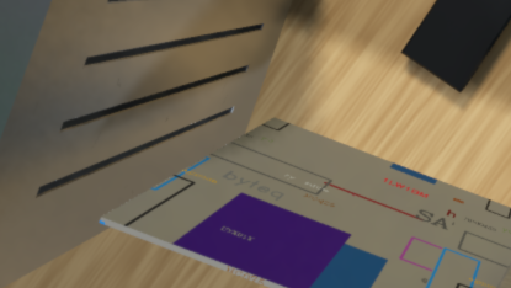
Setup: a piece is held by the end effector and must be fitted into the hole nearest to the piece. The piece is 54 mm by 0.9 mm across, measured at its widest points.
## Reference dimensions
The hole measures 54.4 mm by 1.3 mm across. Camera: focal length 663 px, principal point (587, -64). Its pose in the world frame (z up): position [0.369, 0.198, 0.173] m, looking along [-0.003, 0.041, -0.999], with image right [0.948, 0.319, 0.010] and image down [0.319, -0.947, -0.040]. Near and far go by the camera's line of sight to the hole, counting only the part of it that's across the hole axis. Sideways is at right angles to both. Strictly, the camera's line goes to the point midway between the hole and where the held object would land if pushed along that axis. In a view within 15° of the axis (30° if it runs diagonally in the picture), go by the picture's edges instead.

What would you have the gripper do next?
Turn the piece 2.3° clockwise, as seen from its rear end. Then guide it straight in.
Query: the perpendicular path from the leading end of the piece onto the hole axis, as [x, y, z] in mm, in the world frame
[0.0, 0.0, 0.1]
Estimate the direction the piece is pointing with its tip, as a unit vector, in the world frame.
[-1.00, 0.04, 0.00]
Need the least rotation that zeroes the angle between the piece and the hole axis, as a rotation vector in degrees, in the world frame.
[0, 0, 2]
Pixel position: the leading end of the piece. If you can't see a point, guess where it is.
(204, 158)
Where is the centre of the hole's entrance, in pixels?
(156, 142)
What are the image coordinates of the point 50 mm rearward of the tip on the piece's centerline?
(452, 252)
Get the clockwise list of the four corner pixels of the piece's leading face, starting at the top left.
(106, 212), (270, 118), (269, 122), (104, 218)
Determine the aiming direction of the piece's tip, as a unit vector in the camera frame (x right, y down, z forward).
[-0.93, -0.36, 0.00]
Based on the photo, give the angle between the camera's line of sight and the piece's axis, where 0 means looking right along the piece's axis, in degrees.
69.5°
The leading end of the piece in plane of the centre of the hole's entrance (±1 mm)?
No
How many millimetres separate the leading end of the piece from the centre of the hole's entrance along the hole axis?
9.5 mm
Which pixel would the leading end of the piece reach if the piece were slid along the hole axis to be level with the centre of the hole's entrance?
(157, 142)
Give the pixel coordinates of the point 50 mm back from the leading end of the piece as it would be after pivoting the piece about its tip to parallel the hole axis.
(456, 243)
